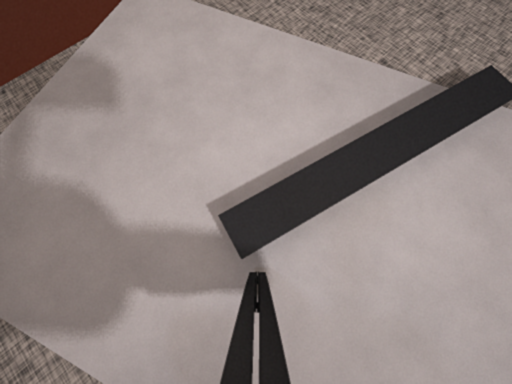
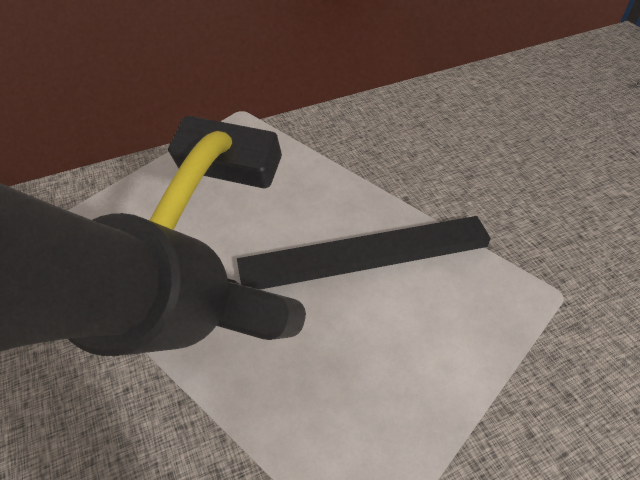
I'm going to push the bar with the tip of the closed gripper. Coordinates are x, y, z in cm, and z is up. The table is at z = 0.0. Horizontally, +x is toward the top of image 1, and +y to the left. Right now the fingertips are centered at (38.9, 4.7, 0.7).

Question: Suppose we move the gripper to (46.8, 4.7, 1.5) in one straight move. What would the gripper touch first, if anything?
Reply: The bar
